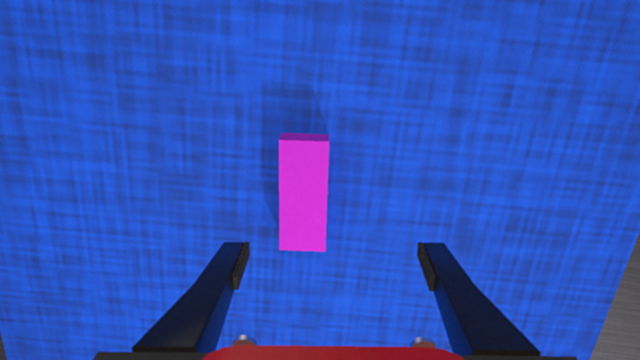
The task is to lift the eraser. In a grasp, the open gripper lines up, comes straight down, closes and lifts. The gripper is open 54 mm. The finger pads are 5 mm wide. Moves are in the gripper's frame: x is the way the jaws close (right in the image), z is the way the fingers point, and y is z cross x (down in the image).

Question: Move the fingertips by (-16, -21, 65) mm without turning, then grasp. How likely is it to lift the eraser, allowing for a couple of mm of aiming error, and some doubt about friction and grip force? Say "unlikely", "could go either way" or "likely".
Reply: could go either way
